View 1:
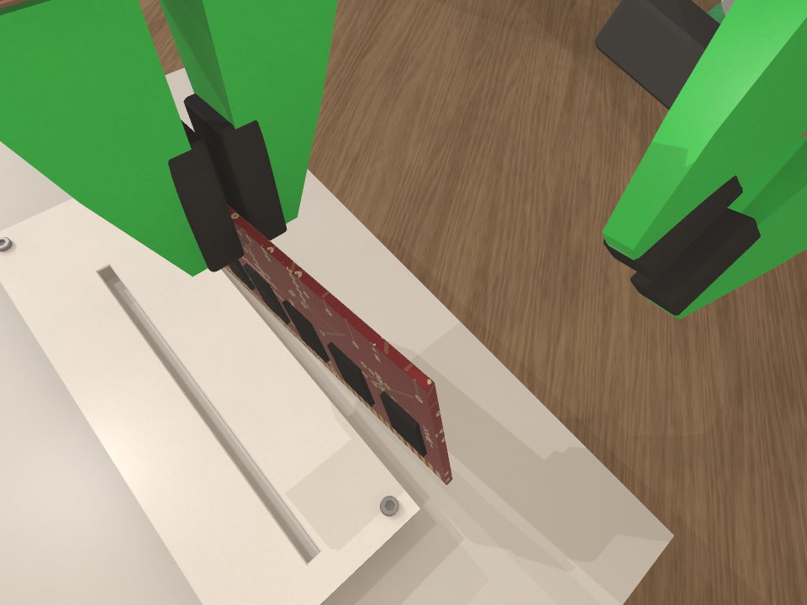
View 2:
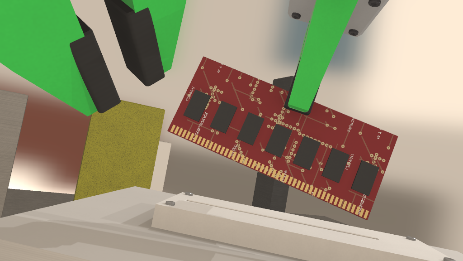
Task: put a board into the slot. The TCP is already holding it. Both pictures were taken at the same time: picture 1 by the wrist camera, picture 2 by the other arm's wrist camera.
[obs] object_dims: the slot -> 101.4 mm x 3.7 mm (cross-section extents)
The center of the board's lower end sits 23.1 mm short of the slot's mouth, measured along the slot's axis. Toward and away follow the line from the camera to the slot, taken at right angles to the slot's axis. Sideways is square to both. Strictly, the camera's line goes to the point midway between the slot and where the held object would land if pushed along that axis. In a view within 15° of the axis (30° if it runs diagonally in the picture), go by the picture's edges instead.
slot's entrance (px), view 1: (196, 396)
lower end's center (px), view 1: (297, 334)
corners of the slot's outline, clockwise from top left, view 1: (98, 272), (110, 266), (318, 549), (305, 561)
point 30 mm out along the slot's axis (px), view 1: (163, 347)
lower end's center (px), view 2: (263, 174)
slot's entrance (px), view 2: (278, 218)
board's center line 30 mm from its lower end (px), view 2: (288, 115)
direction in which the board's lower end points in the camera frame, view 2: [-0.41, 0.90, -0.15]
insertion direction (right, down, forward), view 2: [-0.18, 0.98, -0.07]
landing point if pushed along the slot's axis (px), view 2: (254, 224)
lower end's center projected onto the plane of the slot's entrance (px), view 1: (302, 371)
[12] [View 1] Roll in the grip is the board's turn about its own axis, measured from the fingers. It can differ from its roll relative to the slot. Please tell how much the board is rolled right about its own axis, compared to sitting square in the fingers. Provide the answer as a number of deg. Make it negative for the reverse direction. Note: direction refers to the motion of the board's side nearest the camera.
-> +1
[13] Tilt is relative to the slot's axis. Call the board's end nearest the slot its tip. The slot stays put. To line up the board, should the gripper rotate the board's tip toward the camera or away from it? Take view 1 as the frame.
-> Rotate the tip 11° away from the camera.
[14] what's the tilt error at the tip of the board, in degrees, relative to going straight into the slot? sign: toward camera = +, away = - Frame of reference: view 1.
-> +11°
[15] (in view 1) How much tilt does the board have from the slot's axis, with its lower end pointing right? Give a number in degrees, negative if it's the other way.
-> +10
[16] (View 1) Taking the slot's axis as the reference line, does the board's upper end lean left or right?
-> left
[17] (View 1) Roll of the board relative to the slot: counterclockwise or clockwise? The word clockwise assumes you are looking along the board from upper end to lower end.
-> counterclockwise
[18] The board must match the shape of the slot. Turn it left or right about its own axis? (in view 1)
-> left
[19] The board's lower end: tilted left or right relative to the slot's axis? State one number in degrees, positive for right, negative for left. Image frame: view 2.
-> -13
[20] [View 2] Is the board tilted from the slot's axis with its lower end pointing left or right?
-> left
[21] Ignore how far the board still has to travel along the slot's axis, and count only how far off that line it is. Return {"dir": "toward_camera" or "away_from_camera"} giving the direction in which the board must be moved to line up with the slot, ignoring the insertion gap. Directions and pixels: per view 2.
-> {"dir": "away_from_camera"}
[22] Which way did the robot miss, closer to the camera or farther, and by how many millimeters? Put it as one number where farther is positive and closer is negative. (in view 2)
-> -25.8 mm
